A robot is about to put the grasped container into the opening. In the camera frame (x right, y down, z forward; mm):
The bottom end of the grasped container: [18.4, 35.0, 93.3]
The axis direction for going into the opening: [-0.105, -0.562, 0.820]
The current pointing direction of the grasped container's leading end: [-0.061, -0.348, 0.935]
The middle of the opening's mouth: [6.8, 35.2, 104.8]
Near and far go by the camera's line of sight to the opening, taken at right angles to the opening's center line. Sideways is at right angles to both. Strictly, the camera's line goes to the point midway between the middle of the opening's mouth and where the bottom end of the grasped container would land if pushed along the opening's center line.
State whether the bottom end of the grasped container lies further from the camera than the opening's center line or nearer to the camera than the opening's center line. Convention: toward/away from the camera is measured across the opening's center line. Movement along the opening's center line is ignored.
nearer

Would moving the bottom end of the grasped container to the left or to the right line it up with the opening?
left

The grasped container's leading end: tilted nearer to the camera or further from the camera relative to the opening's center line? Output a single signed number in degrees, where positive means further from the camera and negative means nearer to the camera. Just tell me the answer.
14
